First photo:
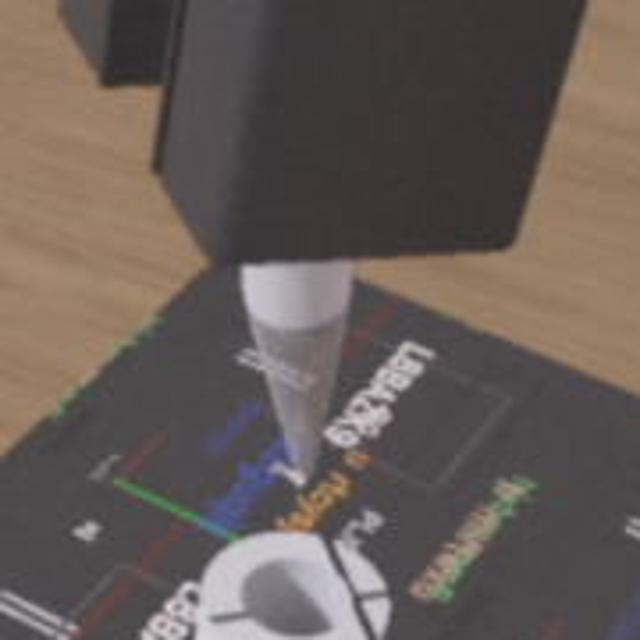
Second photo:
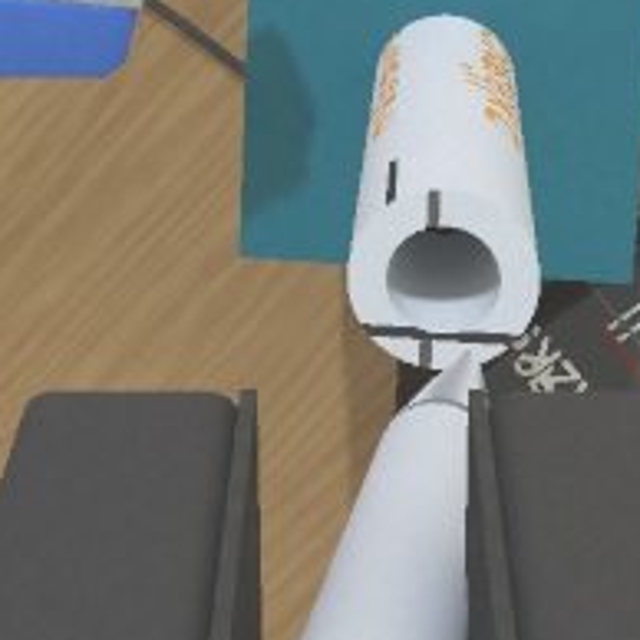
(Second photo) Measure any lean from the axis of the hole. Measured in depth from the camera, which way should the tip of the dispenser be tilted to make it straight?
Toward the camera

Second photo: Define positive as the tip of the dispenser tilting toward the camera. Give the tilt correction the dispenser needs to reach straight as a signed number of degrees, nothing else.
11

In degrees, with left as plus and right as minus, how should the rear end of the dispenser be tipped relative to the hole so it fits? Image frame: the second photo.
-6°

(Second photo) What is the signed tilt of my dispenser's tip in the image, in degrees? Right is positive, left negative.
6°

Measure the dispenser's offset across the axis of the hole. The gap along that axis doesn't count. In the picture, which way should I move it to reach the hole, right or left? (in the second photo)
left
